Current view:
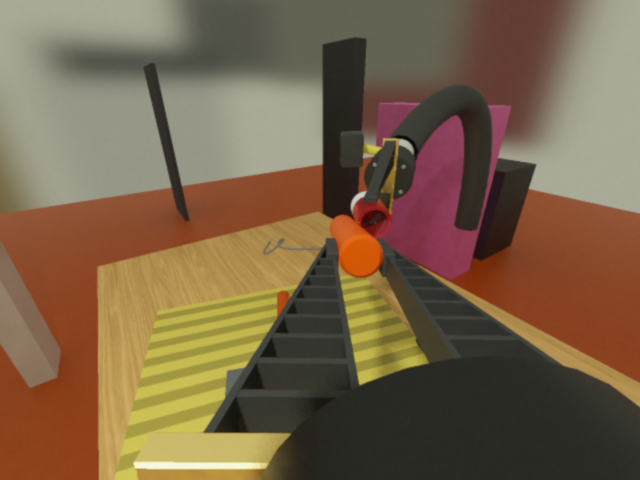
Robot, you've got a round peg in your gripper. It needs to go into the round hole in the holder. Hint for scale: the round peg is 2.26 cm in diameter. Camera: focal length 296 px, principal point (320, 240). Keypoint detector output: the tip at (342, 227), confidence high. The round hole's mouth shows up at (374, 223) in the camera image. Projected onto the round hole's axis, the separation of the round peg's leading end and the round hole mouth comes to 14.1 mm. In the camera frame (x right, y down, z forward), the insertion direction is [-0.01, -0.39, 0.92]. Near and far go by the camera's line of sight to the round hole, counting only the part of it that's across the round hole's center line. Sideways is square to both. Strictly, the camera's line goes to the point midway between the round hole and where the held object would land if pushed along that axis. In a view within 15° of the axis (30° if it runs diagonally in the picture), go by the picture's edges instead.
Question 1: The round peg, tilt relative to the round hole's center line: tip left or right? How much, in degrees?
left, 4.9°
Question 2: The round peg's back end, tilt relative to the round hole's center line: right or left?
right
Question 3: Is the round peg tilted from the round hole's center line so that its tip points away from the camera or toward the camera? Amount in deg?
away, 12.5°
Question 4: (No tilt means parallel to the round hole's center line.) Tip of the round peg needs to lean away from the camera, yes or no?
No
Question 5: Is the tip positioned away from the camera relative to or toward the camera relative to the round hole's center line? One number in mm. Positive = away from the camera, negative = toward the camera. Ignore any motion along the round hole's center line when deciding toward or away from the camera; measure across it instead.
-12.4
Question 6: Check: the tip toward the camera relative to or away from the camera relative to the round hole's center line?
toward
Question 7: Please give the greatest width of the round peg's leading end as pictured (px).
21 px
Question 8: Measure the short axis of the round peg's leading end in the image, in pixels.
21 px
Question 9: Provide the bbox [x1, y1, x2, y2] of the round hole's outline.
[360, 209, 388, 235]
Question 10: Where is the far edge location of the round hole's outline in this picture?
(378, 235)
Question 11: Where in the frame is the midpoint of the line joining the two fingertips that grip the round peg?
(354, 248)
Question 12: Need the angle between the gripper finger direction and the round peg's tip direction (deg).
8.1°
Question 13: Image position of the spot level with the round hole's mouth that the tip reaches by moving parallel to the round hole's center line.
(341, 222)
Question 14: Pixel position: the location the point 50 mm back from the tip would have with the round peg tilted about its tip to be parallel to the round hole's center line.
(347, 252)
